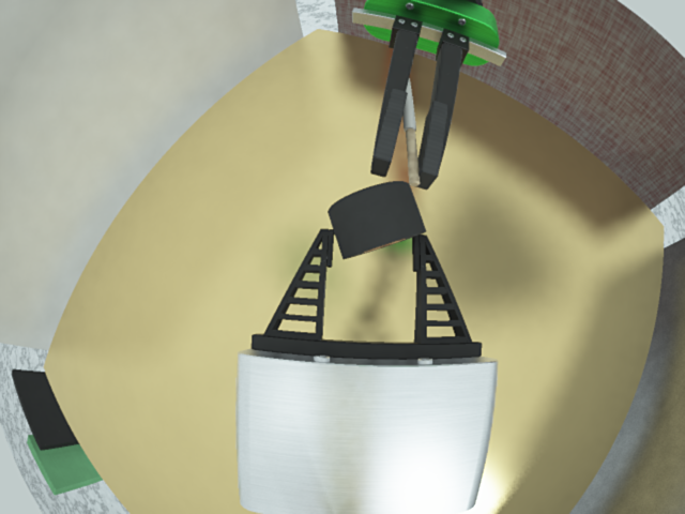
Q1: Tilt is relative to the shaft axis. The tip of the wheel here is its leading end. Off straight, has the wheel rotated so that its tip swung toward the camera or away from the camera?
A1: Toward the camera
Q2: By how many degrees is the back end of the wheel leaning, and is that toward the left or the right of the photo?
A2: 19°, toward the right.
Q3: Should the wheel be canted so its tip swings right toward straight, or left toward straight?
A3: Right
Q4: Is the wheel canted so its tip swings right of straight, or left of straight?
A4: Left
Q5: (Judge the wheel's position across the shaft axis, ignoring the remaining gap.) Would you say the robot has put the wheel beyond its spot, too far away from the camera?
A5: No
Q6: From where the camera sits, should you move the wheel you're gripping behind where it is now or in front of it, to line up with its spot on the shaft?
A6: Behind
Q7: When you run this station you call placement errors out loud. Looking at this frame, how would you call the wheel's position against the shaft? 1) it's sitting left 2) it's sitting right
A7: 1
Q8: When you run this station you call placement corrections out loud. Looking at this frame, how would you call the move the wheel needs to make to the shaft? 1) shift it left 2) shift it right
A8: 2
